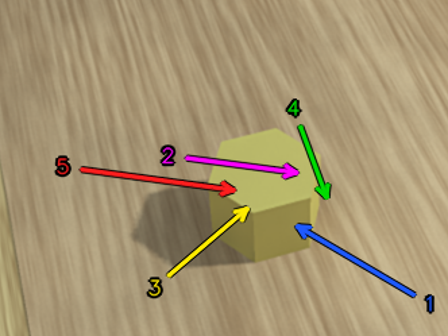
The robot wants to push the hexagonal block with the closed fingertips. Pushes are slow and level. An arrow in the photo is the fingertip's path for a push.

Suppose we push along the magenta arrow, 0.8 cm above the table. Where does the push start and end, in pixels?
From (187, 158) to (296, 172)

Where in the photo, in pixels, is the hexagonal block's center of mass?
(265, 195)

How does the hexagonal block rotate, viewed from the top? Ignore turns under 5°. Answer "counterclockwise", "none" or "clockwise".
clockwise
